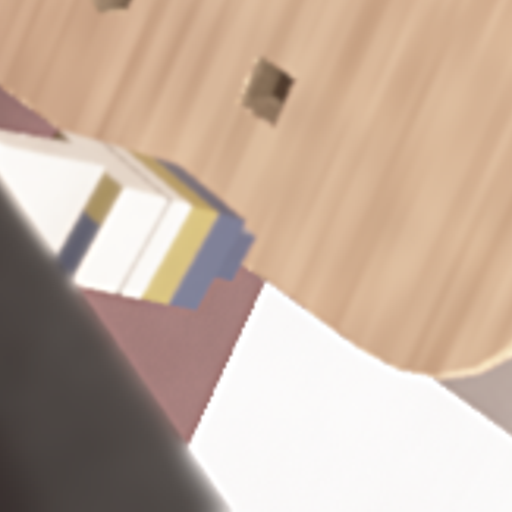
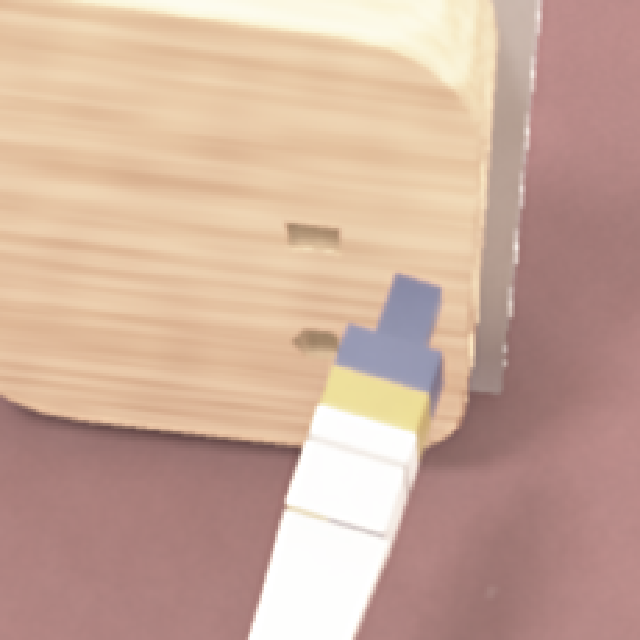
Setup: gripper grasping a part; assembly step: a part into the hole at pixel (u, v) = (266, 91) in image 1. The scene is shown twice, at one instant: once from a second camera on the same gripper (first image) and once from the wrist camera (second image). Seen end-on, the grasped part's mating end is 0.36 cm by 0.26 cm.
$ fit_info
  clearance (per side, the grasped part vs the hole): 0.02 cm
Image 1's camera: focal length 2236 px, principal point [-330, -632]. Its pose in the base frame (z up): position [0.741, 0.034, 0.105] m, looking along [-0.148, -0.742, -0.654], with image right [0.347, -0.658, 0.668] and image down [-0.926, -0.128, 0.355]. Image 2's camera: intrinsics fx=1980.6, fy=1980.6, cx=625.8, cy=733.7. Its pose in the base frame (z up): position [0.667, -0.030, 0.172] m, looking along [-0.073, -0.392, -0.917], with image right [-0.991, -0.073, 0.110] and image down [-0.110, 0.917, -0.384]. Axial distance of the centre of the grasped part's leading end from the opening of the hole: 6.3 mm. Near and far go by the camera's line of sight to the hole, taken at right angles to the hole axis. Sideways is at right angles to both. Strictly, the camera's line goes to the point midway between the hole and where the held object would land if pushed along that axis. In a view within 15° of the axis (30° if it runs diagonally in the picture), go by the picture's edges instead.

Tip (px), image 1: [231, 247]
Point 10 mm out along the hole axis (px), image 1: [199, 107]
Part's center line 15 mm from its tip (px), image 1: [102, 214]
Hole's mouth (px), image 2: [313, 238]
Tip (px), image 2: [419, 286]
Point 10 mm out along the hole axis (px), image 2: [295, 349]
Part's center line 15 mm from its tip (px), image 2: [356, 476]
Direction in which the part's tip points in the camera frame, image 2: [0.28, -0.94, 0.19]
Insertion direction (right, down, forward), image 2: [0.07, -0.92, 0.39]
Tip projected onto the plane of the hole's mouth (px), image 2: [429, 215]
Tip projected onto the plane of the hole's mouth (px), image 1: [273, 232]
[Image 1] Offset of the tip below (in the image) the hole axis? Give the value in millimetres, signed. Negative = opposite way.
9.2
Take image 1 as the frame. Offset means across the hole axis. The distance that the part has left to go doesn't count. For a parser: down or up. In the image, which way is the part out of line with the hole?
down
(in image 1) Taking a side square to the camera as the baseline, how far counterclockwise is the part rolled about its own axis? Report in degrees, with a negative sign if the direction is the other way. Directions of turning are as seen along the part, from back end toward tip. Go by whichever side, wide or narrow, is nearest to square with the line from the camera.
-24
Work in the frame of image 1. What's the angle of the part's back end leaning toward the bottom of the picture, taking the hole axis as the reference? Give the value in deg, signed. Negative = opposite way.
-17
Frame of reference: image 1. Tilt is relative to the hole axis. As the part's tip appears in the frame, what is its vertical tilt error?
Tip tilted down
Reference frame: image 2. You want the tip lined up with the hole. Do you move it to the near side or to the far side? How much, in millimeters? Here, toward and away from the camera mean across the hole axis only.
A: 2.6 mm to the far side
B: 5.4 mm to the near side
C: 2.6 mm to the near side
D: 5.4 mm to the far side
D
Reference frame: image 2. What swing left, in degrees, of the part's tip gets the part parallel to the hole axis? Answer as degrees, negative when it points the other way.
10
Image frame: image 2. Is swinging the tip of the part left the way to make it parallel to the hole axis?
Yes
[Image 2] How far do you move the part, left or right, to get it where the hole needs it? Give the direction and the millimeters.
8.2 mm left
